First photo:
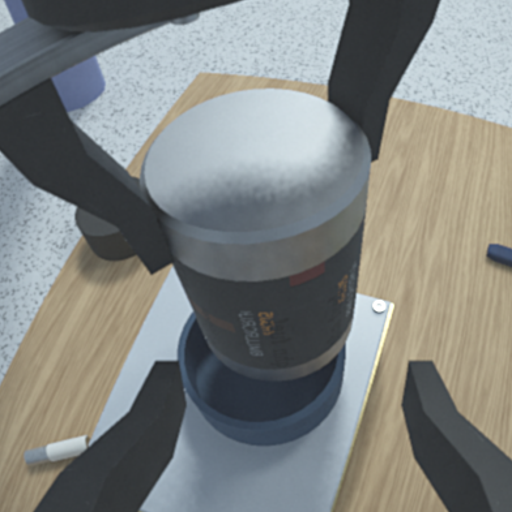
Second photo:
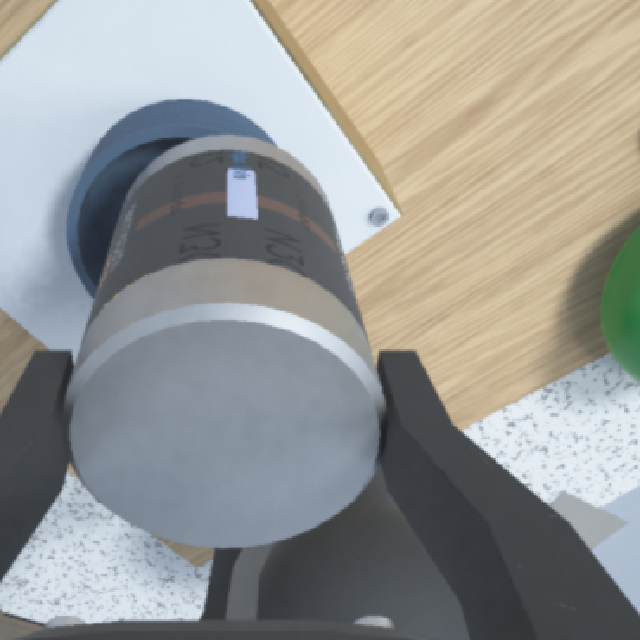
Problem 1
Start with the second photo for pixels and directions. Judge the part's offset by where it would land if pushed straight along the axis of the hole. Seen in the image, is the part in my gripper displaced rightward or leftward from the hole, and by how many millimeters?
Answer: Rightward, 12.5 mm
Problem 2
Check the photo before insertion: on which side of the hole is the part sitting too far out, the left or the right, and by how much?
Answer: The right, 12.5 mm
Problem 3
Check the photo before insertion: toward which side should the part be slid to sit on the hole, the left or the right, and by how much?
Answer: The left, 12.5 mm
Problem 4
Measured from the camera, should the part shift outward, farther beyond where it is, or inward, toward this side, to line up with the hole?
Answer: Outward
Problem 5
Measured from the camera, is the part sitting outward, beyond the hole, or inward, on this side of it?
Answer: Inward
